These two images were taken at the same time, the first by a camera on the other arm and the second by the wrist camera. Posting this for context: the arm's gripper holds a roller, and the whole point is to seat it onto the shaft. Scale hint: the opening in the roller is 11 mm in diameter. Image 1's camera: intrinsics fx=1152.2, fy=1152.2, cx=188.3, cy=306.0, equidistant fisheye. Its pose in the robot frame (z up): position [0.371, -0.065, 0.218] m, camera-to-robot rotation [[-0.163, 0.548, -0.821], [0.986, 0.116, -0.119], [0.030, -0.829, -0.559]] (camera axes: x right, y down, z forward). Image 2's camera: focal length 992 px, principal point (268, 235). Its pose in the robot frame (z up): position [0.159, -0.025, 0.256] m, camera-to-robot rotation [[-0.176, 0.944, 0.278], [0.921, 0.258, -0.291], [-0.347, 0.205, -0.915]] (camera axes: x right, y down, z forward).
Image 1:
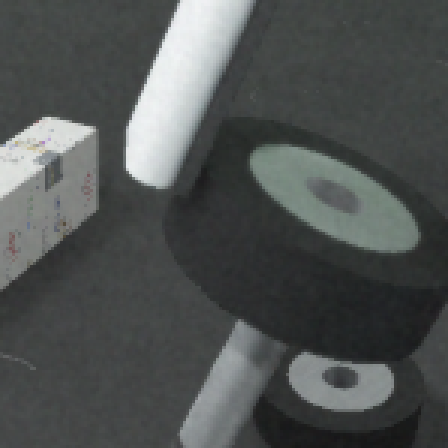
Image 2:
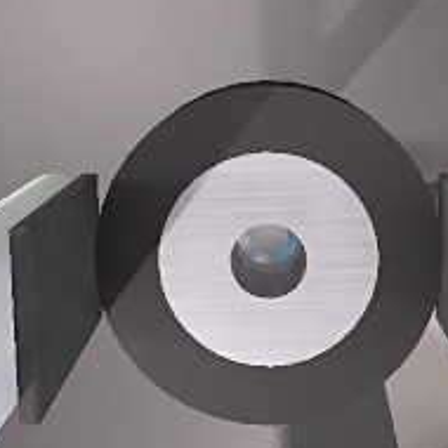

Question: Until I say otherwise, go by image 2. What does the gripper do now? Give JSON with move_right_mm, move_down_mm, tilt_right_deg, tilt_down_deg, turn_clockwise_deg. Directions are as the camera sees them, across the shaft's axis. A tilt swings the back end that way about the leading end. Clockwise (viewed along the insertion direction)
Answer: {"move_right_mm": 0.0, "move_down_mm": -0.3, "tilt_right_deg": 0, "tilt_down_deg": 0, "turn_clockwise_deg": 0}

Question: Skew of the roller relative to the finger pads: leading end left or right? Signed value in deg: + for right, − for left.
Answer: 0
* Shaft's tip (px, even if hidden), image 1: (294, 273)
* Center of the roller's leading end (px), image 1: (295, 273)
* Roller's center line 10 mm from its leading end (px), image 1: (320, 225)
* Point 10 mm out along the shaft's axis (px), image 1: (319, 226)
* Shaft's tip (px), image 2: (268, 236)
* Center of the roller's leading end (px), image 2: (268, 238)
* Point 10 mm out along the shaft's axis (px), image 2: (268, 250)
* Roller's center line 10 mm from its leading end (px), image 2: (268, 252)
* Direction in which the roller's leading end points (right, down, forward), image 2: [0.00, -0.20, 0.98]
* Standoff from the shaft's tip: 0 mm
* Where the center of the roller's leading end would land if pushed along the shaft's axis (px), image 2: (268, 238)
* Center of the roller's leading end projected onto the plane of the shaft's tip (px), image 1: (294, 274)

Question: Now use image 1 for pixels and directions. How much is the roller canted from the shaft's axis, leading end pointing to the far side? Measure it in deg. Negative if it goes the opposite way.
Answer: 0
